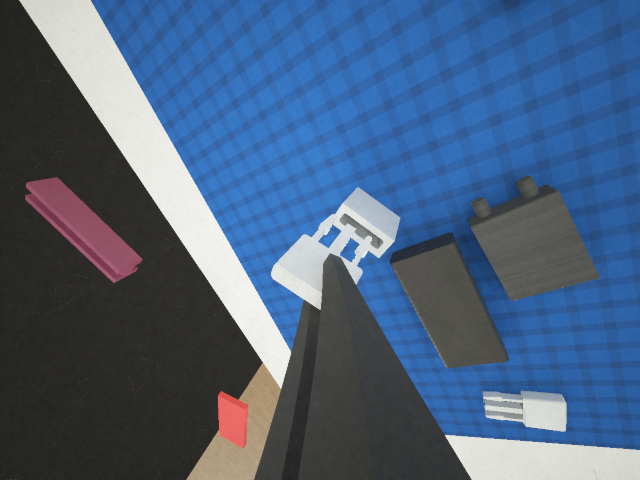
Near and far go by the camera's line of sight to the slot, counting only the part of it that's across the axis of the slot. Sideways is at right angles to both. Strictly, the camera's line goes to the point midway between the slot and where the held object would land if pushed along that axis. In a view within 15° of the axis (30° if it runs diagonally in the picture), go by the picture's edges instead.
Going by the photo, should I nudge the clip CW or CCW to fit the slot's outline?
Nudge it 6° CW.
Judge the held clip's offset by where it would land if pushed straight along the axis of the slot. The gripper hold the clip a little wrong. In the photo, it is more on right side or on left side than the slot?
Left side
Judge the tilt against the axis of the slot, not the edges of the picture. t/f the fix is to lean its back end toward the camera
true
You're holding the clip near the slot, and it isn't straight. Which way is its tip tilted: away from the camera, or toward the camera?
toward
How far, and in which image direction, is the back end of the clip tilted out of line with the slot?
2° to the left
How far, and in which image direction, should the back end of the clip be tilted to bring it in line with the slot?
2° to the right
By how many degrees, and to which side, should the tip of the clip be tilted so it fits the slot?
2° to the left
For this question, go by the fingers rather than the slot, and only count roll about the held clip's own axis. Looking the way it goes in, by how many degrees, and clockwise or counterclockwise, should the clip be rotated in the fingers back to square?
It should be rotated 4° clockwise back to square.
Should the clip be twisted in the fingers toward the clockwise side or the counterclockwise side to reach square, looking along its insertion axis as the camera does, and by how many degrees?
the clockwise side, 4 degrees
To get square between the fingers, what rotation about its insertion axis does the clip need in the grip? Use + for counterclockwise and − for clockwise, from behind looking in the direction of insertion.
-4°
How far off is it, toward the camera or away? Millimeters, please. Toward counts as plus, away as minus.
+4.2 mm
